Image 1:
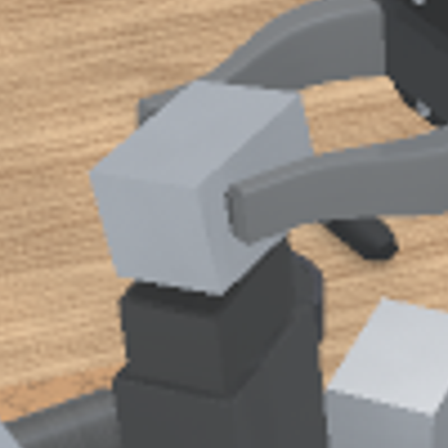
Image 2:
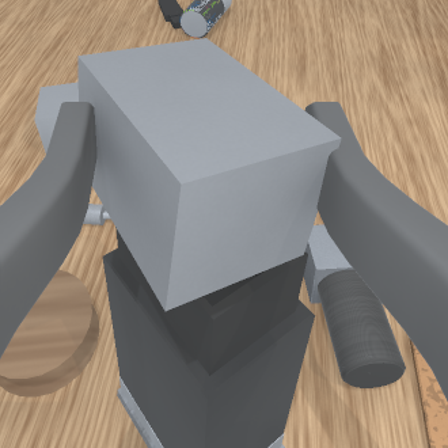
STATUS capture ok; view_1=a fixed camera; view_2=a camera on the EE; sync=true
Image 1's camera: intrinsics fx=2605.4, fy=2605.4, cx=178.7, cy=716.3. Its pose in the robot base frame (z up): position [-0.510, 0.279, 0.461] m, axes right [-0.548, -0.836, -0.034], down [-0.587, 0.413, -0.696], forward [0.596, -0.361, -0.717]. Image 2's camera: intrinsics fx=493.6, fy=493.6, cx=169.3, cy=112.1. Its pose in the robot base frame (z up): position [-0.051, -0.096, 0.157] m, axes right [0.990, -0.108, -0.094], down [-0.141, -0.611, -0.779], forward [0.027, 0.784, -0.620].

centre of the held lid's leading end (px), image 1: (220, 238)
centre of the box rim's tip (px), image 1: (203, 265)
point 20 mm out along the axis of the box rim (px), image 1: (194, 199)
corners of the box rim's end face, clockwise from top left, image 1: (192, 214), (288, 231), (215, 320), (117, 300)
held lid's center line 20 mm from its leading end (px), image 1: (203, 169)
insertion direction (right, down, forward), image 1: [0.12, 0.72, 0.68]
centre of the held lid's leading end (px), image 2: (182, 206)
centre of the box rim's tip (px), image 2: (204, 225)
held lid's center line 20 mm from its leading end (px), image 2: (191, 135)
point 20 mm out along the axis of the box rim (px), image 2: (206, 165)
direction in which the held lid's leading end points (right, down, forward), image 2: [-0.08, 0.85, 0.52]
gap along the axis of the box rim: 10 mm
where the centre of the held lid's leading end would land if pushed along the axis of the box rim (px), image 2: (182, 236)
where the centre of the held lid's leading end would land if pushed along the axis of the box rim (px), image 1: (224, 271)
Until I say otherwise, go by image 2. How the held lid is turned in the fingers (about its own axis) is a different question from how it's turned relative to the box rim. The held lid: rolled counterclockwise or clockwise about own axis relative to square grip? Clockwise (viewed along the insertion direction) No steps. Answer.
counterclockwise
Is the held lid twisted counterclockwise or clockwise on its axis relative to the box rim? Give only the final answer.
clockwise
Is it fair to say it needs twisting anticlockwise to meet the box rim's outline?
Yes
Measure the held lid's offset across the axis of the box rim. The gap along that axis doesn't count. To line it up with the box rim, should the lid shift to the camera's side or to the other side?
the other side
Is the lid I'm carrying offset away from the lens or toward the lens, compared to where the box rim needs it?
It's offset toward the lens.
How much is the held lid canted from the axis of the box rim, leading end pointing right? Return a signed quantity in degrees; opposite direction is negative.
-6
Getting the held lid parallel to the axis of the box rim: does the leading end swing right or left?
right
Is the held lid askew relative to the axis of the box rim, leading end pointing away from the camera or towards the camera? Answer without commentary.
towards
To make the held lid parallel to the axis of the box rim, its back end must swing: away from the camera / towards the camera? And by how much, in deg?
4° towards
